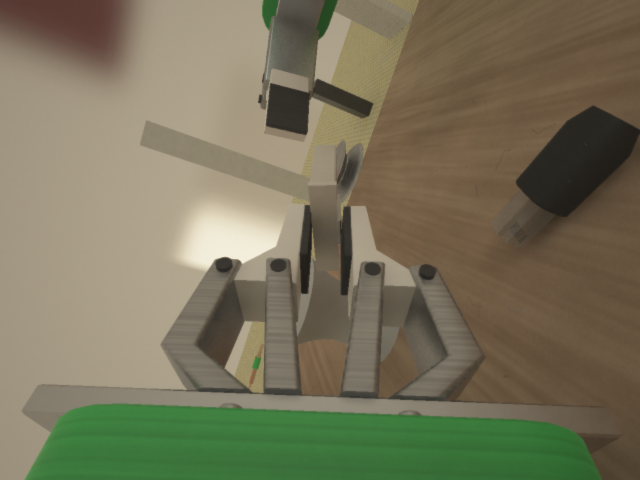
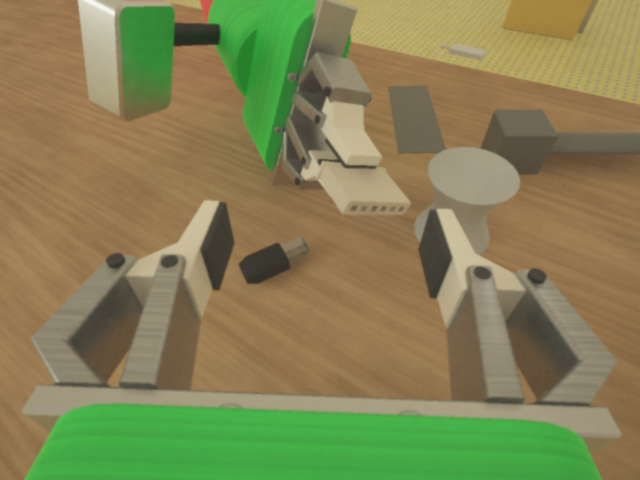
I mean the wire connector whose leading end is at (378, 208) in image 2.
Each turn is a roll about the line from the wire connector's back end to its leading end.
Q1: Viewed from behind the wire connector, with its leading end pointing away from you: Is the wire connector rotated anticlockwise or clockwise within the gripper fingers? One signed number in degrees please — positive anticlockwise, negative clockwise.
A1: +4
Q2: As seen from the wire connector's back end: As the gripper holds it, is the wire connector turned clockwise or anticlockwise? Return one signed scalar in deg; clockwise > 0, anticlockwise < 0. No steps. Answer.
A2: -4
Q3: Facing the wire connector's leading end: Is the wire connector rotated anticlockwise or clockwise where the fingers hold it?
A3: clockwise
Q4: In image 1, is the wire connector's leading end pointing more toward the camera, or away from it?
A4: away
